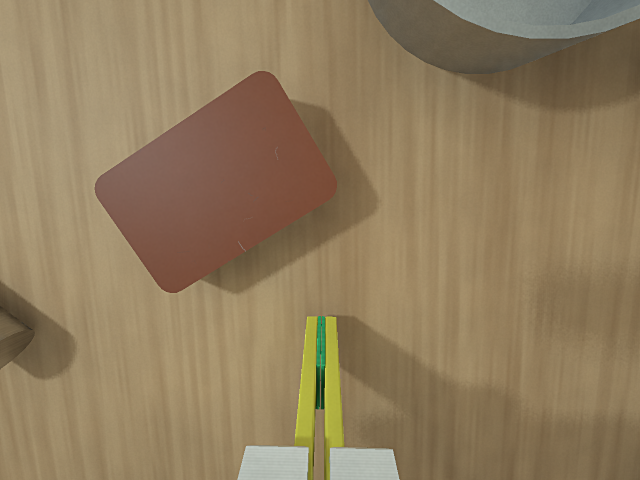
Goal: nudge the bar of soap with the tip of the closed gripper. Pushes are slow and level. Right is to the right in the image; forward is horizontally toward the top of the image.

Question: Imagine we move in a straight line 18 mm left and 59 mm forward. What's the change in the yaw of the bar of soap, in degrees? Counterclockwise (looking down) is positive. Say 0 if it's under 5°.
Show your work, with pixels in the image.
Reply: The push goes from (321, 335) to (279, 200).
In the image, it goes mostly up.
The center of mass is at (225, 189).
The push's line passes right of the center of mass.
Pushing up, right of the center of mass, turns it counterclockwise.
Answer: 22
